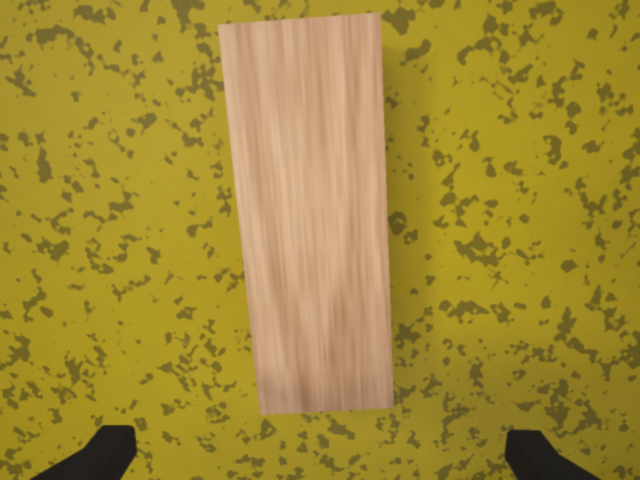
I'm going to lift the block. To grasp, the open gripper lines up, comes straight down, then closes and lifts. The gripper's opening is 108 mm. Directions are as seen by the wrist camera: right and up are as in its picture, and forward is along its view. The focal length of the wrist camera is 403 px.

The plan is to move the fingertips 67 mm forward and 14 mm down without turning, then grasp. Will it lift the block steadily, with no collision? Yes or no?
No
